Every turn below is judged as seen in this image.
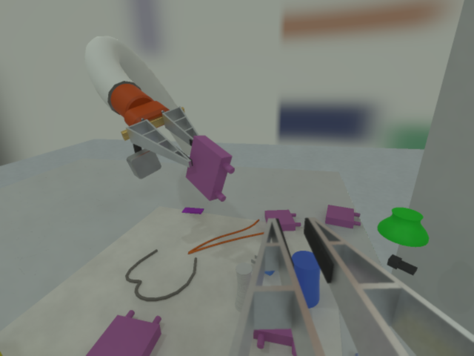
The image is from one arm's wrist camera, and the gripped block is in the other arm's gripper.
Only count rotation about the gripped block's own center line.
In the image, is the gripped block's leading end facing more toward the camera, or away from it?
toward
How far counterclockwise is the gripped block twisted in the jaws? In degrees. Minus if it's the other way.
-21.2
